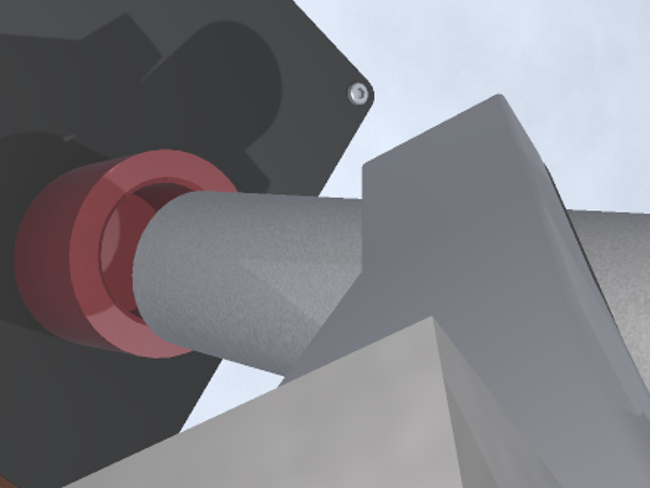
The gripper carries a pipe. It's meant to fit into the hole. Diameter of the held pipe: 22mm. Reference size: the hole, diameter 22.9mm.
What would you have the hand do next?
Tilt the pipe's rear end 5° up in the image and 6° toward the camera, pivoting on its leading end. Move the pipe 2.5 mm up in the image and 5.3 mm away from the camera. Then push it straight in.
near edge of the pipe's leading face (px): [132, 269]
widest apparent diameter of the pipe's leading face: 157 px
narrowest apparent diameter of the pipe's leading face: 124 px
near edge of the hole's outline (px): [103, 251]
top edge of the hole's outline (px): [170, 182]
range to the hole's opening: 14.7 cm
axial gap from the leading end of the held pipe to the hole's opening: 20.3 mm
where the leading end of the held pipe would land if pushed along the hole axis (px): [138, 266]
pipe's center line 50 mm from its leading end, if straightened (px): [449, 270]
